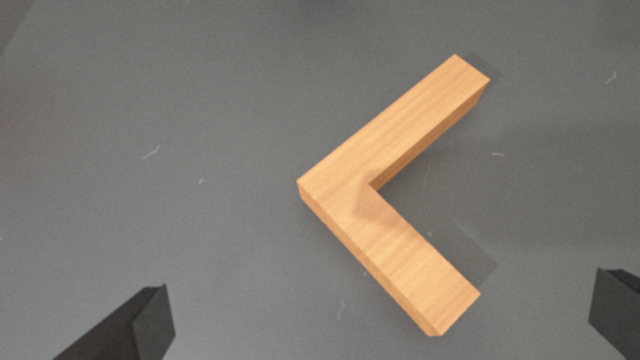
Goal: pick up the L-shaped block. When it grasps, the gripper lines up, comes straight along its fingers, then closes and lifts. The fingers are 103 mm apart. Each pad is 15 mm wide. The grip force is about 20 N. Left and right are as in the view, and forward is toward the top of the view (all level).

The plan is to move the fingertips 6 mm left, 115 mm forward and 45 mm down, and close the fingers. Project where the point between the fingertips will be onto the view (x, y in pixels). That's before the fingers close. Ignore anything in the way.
(340, 63)

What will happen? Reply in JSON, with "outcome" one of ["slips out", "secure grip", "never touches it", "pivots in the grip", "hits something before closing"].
{"outcome": "never touches it"}

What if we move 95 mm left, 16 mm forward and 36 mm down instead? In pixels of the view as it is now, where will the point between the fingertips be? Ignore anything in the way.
(102, 268)

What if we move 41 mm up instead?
(407, 275)

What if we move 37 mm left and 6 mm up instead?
(222, 301)

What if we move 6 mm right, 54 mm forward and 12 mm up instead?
(392, 91)

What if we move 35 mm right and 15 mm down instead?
(497, 307)

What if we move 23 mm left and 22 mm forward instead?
(288, 217)

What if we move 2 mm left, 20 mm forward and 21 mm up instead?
(373, 197)
